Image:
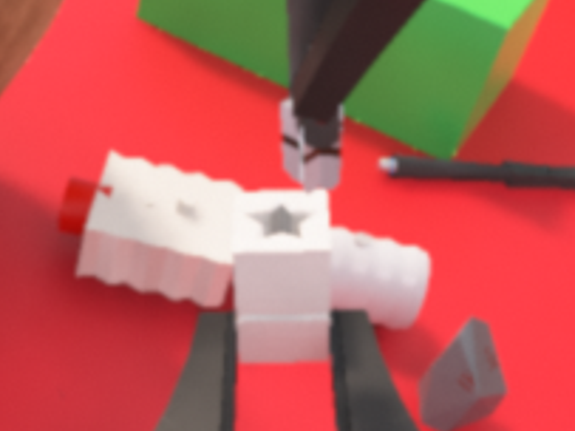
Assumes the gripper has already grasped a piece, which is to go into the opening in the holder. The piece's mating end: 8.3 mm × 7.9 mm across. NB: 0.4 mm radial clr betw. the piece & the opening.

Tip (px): [315, 180]
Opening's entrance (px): [280, 220]
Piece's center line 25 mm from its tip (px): [314, 38]
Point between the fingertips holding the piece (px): [302, 59]
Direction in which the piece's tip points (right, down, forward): [0.07, 0.56, 0.83]
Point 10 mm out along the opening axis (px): [279, 164]

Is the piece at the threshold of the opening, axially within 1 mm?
No
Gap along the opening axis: 10.4 mm
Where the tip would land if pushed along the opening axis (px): [314, 239]

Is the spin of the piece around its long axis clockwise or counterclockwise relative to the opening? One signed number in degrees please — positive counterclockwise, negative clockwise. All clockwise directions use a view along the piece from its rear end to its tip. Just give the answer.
+13

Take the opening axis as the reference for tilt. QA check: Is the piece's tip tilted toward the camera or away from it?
The tip is tilted 14° away from the camera.

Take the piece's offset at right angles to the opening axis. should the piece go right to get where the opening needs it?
no

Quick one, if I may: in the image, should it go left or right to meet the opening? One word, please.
left

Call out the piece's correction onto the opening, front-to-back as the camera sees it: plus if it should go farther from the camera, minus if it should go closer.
+5.0 mm

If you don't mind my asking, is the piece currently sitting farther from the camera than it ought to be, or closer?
closer
